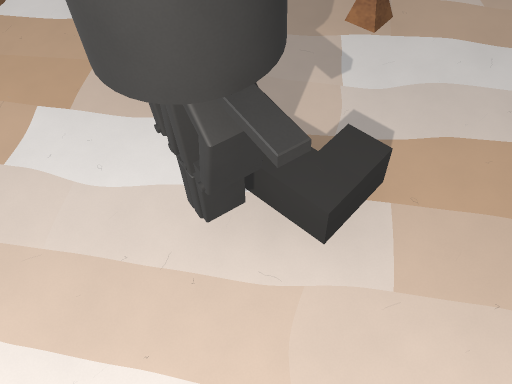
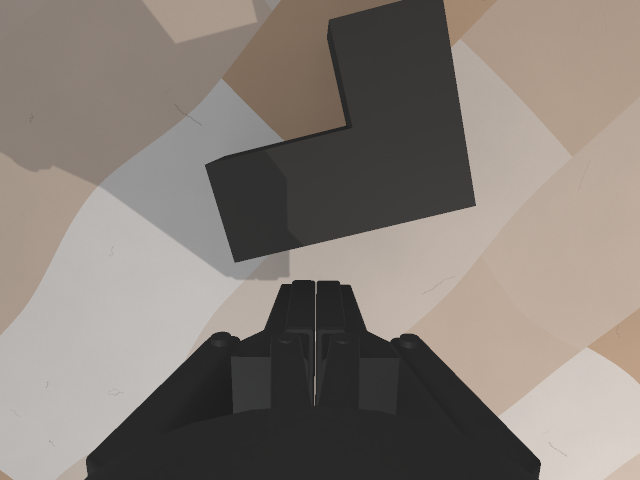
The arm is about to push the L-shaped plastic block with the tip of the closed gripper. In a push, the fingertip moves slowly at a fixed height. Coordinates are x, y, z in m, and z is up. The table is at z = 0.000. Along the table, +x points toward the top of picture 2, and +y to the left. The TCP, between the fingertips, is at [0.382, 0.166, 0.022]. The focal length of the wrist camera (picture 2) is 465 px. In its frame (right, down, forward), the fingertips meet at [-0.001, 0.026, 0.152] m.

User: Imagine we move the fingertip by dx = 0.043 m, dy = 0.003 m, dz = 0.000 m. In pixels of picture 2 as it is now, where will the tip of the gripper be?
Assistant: [306, 186]

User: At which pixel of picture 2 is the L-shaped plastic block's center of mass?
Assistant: [352, 148]

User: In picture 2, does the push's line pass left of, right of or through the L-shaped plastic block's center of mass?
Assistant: Left of it

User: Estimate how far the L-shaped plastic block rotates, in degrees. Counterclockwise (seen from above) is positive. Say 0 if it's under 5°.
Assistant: -27

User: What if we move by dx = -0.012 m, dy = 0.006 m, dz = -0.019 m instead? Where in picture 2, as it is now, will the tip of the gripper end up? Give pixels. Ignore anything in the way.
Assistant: [300, 327]
